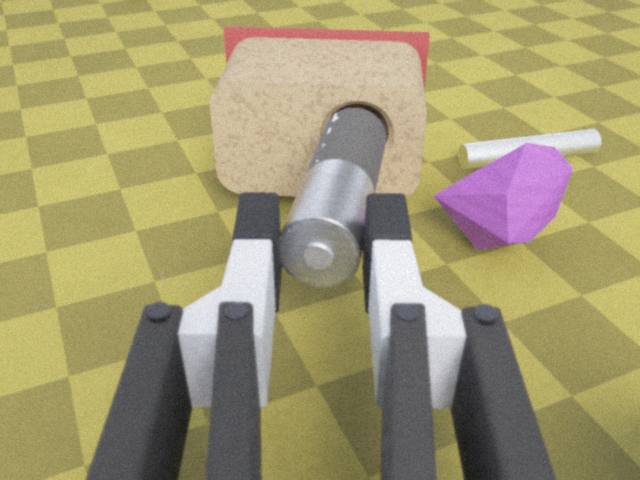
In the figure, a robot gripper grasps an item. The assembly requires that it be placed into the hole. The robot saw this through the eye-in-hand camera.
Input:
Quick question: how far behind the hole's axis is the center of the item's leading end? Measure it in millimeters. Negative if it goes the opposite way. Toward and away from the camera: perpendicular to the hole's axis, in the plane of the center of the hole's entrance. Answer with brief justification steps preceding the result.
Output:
Leading end at (355, 137), hole at (357, 135)
Gap along the axis ≈ 11.3 mm
Pushed straight in, it lands at (356, 121)
Its miss has a component of 13.4 px toward the viewer
Scale that way ≈ 2.58 px/mm
Offset = 13.4 / 2.58 = 5.2 mm
So: -5.2

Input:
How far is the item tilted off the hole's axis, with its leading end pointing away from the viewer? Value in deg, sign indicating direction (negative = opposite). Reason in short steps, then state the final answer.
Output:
Leading end at (355, 137)
50 mm back along its center line: (331, 213)
If it were straight, that would be at (349, 223)
The difference has a component of 8.5 px toward the viewer
At about 3.03 px/mm, that's 8.5 / 3.03 = 2.8 mm
Its back end leans asin(2.8 / 50) = 3° that way, so its leading end points away from the viewer
So: 3

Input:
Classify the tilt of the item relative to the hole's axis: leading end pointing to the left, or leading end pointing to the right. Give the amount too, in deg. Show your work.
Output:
Leading end at (355, 137)
50 mm back along its center line: (331, 213)
If it were straight, that would be at (349, 223)
The difference has a component of 18.8 px to the left
At about 3.69 px/mm, that's 18.8 / 3.69 = 5.1 mm
Its back end leans asin(5.1 / 50) = 6° that way, so its leading end points to the right
So: Right, 6°

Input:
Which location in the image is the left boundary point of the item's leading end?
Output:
(324, 134)

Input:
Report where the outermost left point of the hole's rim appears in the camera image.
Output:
(325, 133)
